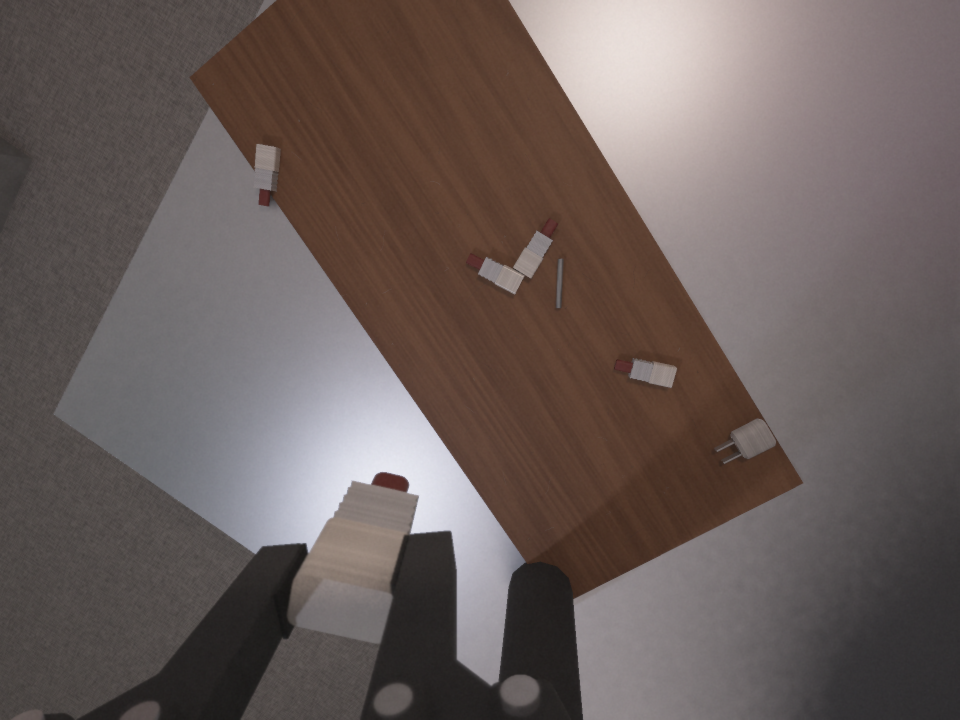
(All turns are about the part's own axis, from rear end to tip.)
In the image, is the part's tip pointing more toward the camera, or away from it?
away

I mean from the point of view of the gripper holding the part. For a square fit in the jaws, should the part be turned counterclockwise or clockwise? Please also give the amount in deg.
19 degrees counterclockwise
